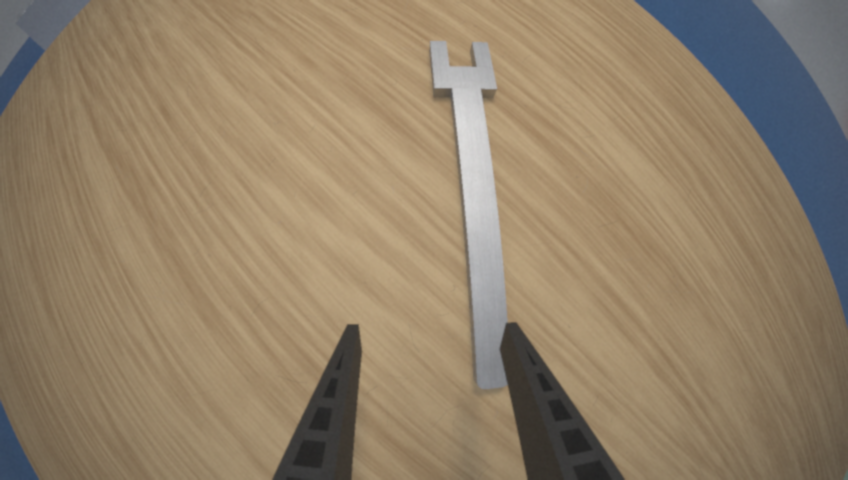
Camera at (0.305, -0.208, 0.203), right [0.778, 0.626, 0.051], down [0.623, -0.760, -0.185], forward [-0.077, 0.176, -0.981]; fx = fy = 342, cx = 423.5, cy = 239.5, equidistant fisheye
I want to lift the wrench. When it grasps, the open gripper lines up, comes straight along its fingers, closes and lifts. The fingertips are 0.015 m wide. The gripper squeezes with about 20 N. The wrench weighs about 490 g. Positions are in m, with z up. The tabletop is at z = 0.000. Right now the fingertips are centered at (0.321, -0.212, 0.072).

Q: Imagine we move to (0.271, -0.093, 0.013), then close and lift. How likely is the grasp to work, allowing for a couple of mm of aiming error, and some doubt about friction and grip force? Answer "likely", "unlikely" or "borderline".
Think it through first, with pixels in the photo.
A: Open fingertips: (437, 124) and (520, 129)
Their height above the table: 0.013 m
Way in: clear.
The fingers overlap it by 0.005 m from their tips.
Width at the pads: 0.019 m
Once gripped, the pads press on it head-on.
Weight: about 490 g
Center of mass: (475, 174)
The pads can hold that.
Answer: likely

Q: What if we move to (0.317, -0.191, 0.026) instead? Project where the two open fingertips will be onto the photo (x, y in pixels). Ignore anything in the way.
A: (391, 293) and (496, 292)

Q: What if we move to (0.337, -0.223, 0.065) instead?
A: (375, 380) and (509, 376)

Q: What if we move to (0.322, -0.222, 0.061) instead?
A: (349, 354) and (481, 353)

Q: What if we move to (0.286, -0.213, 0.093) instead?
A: (271, 278) and (435, 280)

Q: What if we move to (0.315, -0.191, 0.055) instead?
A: (384, 288) and (508, 287)

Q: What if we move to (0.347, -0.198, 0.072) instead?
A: (435, 350) and (567, 343)
